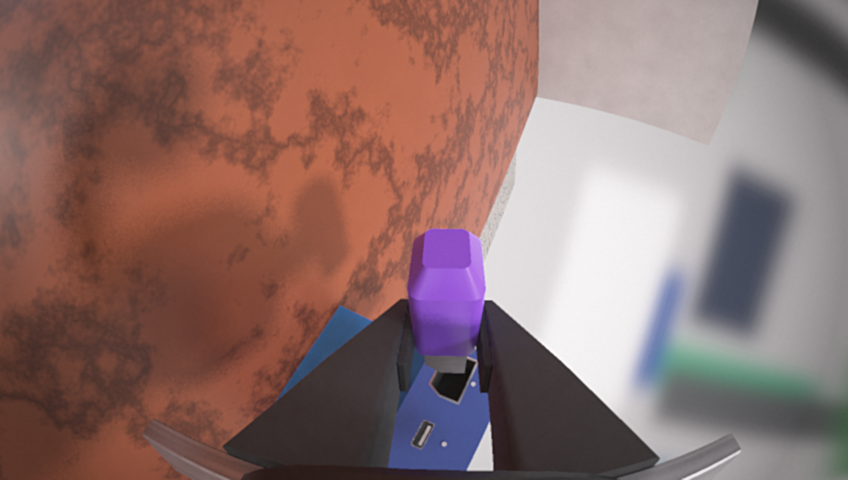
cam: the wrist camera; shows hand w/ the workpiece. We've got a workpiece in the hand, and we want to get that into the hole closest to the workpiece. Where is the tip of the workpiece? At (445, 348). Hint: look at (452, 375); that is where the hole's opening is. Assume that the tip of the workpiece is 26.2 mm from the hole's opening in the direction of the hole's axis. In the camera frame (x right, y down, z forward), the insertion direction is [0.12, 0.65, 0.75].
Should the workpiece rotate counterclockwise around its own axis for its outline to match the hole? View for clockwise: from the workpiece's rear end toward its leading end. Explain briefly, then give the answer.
Across its leading end, its midline runs from (426, 348) to (464, 348)
Matched to the hole, that would run from (428, 341) to (462, 355)
So it's rolled about 24° counterclockwise
=> No
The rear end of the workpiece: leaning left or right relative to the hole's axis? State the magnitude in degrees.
5° right
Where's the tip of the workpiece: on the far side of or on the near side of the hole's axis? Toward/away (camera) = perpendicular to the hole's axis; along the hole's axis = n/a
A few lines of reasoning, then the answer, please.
Leading end at (445, 348), hole at (452, 375)
Gap along the axis ≈ 26.2 mm
Pushed straight in, it lands at (448, 368)
Its miss has a component of 8.3 px to the far side
Scale that way ≈ 2.04 px/mm
Offset = 8.3 / 2.04 = 4.1 mm
=> Far side
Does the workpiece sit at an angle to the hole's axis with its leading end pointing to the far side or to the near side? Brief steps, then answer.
Leading end at (445, 348)
50 mm back along its center line: (446, 256)
If it were straight, that would be at (432, 276)
The difference has a component of 19.1 px to the far side
At about 3.2 px/mm, that's 19.1 / 3.2 = 6.0 mm
Its rear end leans asin(6.0 / 50) = 7° that way, so its leading end points to the near side
=> Near side
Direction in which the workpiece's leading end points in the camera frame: [0.04, 0.75, 0.66]
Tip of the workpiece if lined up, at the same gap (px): (449, 357)
